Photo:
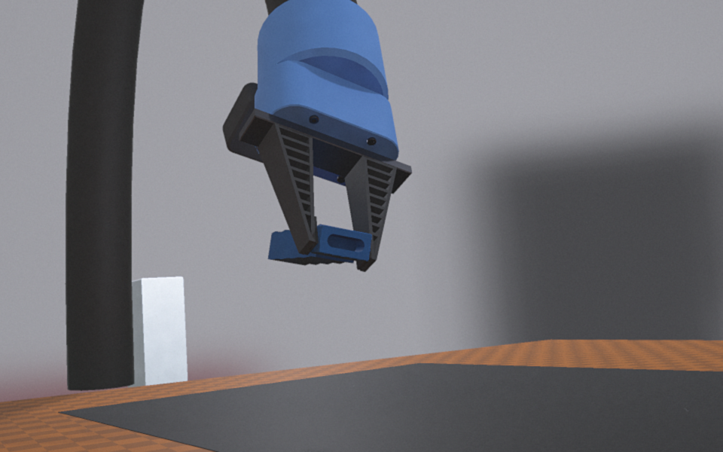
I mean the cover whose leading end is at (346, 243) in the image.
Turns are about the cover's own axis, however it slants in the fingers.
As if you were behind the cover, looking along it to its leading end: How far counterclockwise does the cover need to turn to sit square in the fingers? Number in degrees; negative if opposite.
5.4
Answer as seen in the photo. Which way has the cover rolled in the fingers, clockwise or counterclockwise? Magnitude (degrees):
Counterclockwise, 5.4°
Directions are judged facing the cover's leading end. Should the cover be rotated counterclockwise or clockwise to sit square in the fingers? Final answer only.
Clockwise
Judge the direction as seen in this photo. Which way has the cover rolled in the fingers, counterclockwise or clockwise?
Counterclockwise
